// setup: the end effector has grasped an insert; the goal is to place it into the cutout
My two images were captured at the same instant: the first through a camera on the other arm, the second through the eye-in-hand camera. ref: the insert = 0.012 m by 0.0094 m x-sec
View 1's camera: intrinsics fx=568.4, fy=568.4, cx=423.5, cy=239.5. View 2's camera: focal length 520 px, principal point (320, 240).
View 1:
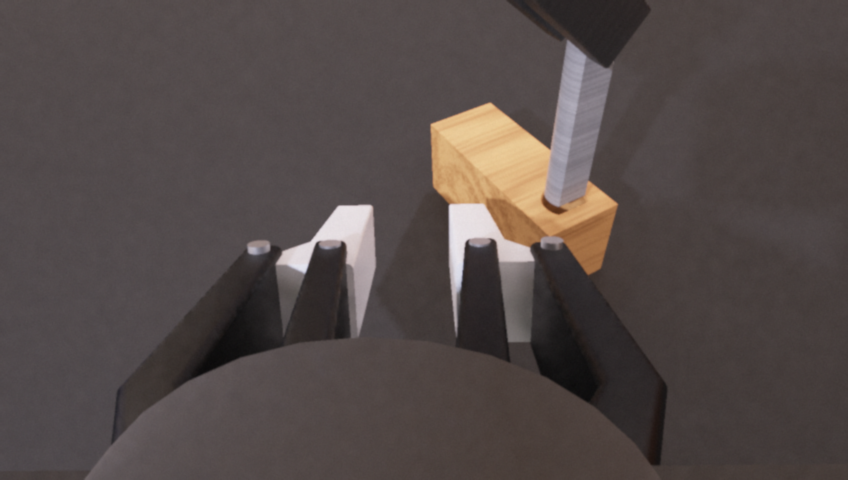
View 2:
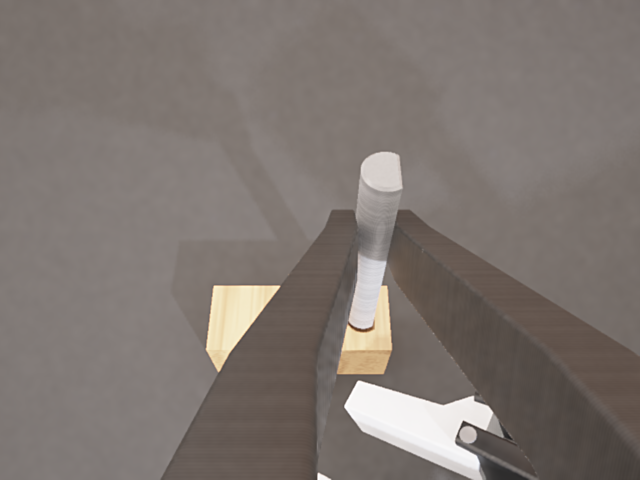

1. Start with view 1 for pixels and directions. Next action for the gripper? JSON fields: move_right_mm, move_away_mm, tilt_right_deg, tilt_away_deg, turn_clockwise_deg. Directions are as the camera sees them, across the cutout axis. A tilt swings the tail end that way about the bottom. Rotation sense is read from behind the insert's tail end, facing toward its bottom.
{"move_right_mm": 0.2, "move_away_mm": -0.2, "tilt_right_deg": 0, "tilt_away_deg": 0, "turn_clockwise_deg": 0}
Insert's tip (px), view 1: (564, 196)
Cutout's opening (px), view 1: (564, 200)
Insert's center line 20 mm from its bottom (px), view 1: (574, 140)
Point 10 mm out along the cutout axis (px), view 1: (568, 173)
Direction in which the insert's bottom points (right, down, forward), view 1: [0.03, 0.70, 0.71]
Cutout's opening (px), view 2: (362, 315)
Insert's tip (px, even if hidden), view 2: (362, 313)
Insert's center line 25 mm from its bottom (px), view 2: (367, 282)
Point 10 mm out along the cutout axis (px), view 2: (364, 304)
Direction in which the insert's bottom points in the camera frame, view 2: [0.00, 0.53, 0.85]
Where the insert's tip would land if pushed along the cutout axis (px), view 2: (361, 315)
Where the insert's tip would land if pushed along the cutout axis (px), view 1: (563, 199)
